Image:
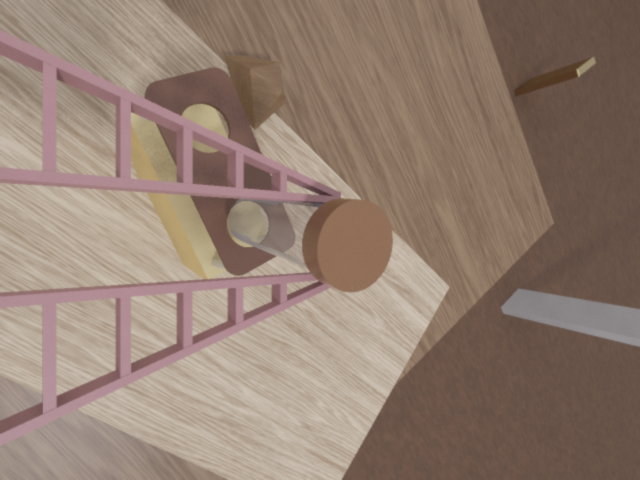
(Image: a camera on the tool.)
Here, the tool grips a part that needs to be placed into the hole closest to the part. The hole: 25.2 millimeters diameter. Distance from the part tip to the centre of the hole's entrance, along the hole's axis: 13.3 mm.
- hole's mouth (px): (249, 223)
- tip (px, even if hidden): (250, 219)
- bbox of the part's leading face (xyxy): [229, 198, 270, 240]
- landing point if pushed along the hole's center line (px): (240, 220)

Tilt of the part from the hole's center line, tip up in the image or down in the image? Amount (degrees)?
8 degrees up

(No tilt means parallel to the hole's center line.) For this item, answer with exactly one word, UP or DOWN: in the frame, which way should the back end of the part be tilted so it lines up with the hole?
UP

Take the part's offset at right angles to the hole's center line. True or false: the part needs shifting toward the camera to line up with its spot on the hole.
False

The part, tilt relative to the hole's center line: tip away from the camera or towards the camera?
away
